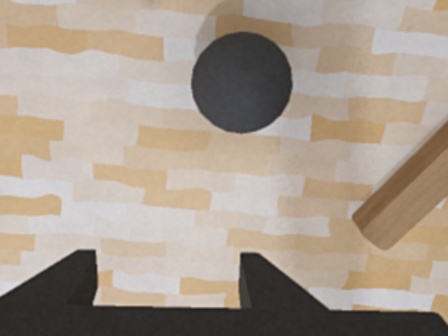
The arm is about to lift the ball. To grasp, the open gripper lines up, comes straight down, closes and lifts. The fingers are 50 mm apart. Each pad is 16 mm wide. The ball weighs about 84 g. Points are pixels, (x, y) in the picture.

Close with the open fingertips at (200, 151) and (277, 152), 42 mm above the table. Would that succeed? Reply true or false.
false
